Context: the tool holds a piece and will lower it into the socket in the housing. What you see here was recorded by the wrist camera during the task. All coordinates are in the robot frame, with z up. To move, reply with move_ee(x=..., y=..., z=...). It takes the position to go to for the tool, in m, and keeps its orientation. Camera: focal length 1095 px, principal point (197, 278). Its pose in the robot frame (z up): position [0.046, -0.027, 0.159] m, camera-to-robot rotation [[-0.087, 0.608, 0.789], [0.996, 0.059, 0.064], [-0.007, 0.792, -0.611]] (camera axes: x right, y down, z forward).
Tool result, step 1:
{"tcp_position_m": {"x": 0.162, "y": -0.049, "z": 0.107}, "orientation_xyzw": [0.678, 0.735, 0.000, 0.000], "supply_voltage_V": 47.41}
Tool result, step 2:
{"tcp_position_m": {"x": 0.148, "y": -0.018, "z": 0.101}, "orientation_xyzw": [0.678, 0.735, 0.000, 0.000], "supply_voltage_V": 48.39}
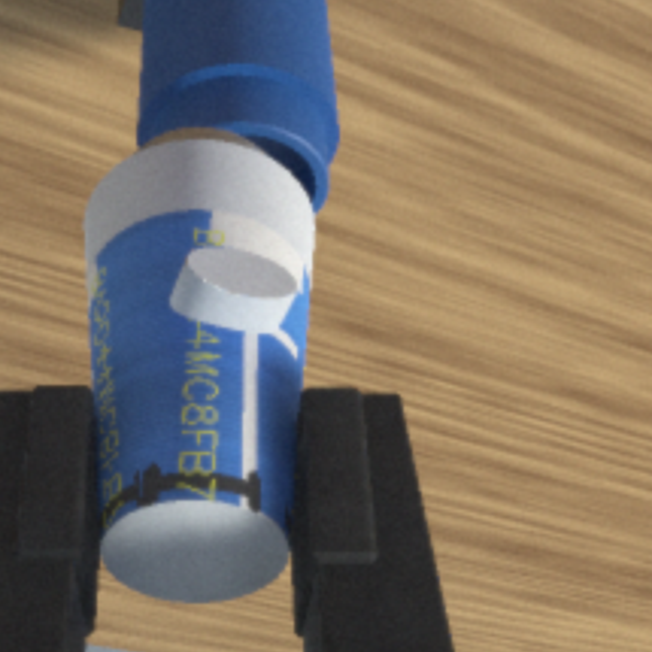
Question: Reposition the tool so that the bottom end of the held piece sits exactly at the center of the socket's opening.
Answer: move_ee(x=0.154, y=-0.012, z=0.095)

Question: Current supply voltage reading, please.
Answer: 48.39 V
